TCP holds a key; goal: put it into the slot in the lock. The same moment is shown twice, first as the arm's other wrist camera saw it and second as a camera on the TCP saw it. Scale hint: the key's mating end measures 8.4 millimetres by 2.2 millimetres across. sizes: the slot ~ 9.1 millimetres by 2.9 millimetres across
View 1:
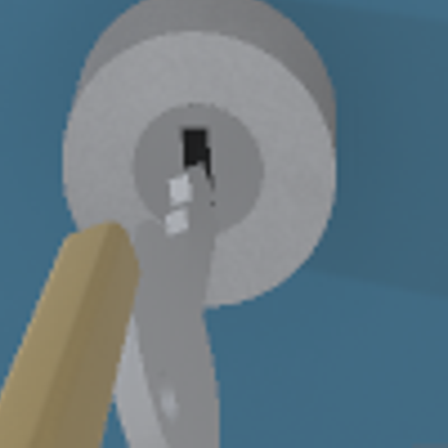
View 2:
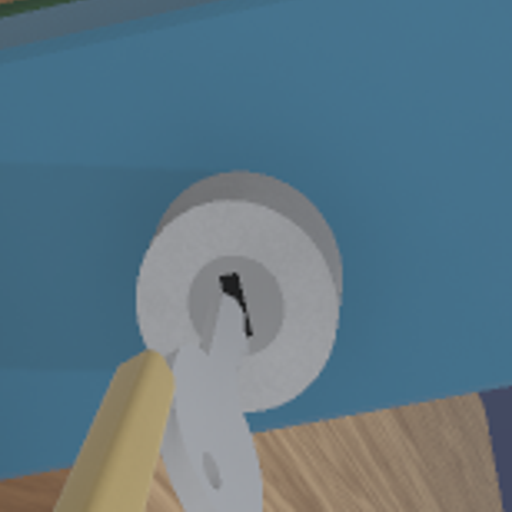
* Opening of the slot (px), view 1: (198, 169)
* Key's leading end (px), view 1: (197, 177)
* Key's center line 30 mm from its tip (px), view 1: (159, 362)
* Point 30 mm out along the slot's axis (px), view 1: (169, 363)
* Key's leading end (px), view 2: (234, 310)
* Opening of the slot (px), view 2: (235, 305)
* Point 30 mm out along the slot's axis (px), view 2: (201, 432)
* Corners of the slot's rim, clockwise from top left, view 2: (218, 276), (237, 272), (253, 335), (234, 339)
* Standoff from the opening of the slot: 1 mm
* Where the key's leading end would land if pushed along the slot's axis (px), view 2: (235, 305)
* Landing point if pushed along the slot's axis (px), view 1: (198, 169)
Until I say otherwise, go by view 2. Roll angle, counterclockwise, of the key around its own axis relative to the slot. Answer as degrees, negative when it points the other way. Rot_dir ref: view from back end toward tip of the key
+17.1
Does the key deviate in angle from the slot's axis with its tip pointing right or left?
Left
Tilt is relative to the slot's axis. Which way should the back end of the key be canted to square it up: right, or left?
It should be canted left.
